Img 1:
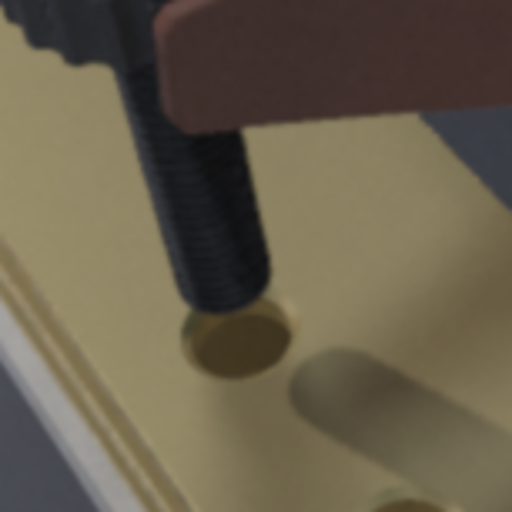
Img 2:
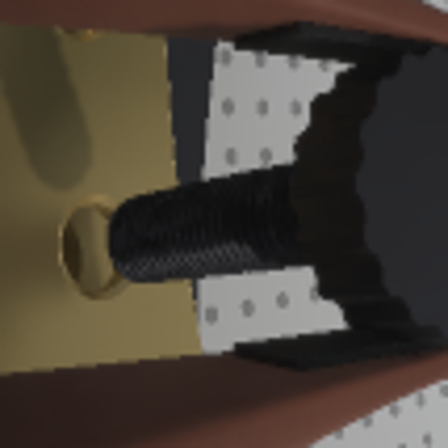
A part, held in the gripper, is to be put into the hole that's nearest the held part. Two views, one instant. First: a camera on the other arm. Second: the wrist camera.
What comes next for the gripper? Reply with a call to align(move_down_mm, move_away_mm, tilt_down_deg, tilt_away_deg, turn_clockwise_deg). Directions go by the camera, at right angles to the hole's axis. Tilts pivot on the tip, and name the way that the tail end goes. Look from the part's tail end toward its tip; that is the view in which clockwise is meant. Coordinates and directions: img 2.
align(0.0, -0.2, 0, 0, 0)
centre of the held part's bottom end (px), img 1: (224, 277)
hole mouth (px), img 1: (240, 331)
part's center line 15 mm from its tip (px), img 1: (205, 199)
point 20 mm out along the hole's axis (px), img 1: (215, 233)
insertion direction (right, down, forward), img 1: [0.02, 0.67, 0.74]
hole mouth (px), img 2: (99, 247)
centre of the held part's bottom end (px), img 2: (138, 240)
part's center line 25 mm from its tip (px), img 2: (238, 223)
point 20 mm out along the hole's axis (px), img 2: (167, 235)
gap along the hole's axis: 11 mm
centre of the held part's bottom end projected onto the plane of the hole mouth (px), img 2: (100, 247)
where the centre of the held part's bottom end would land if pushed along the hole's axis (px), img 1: (238, 332)
